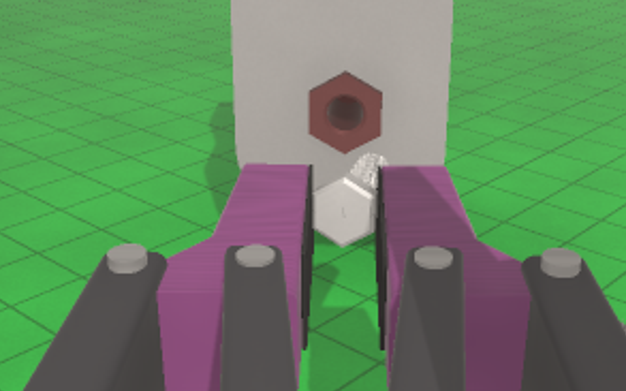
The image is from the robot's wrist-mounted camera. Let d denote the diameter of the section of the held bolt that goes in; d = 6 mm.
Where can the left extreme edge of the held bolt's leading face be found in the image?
(356, 166)
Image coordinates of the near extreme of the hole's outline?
(346, 97)
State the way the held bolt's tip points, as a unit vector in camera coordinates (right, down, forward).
[0.16, -0.23, 0.96]
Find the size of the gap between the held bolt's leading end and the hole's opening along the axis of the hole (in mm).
29.2
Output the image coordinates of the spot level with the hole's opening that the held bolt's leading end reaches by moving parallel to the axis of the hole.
(374, 117)
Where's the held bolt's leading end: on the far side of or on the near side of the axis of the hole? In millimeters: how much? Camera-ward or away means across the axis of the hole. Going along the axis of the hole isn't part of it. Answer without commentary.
0.0 mm
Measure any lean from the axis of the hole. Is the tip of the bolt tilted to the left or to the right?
The tip is tilted to the right.
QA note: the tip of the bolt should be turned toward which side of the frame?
Left
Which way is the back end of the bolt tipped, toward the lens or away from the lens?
Toward the lens
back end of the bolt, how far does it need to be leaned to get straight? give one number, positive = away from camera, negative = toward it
+8.9°
